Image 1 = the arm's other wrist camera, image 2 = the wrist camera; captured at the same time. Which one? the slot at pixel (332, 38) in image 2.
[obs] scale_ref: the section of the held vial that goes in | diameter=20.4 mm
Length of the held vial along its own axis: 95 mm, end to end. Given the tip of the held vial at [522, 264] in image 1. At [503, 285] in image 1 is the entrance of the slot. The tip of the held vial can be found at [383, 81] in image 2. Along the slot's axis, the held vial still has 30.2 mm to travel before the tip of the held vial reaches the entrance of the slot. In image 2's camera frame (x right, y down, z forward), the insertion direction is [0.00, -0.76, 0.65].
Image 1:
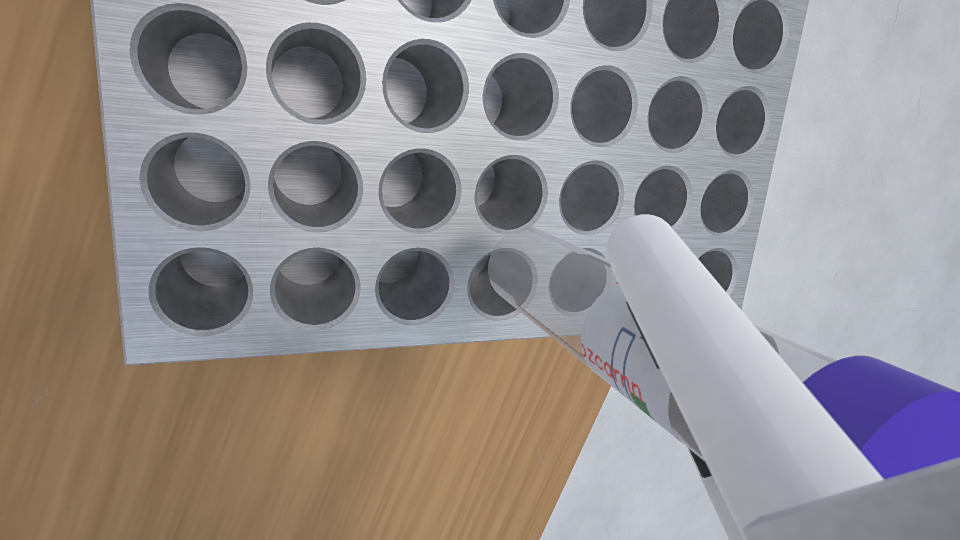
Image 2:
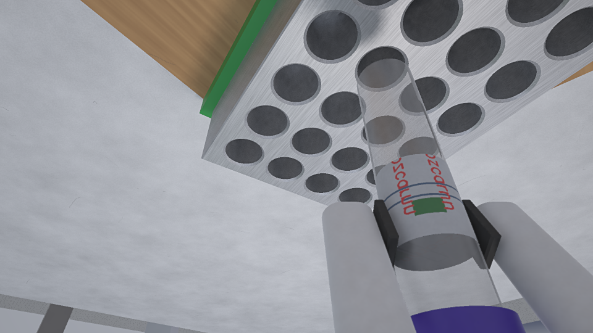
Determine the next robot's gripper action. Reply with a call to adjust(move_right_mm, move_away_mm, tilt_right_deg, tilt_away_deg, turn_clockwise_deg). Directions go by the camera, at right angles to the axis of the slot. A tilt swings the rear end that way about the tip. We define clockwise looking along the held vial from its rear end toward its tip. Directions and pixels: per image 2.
adjust(-16.4, -6.2, 0, 0, 0)
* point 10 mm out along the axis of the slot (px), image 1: [515, 294]
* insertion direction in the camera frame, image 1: [-0.35, -0.27, 0.90]
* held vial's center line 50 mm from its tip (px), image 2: [413, 186]
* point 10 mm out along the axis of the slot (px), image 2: [333, 50]
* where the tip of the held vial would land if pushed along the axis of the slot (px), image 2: [371, 40]
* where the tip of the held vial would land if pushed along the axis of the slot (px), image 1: [482, 239]
